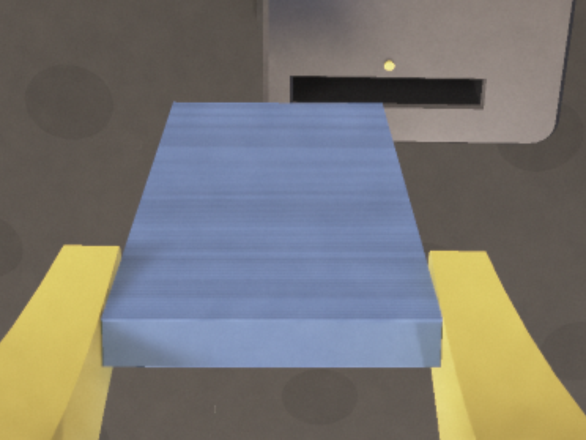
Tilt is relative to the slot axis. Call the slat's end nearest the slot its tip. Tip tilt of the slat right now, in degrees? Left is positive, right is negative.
+2°

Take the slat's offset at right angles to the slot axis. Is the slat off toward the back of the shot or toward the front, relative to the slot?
Toward the front

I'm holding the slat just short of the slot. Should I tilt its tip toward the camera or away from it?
Toward the camera.

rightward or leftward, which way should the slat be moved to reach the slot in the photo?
rightward
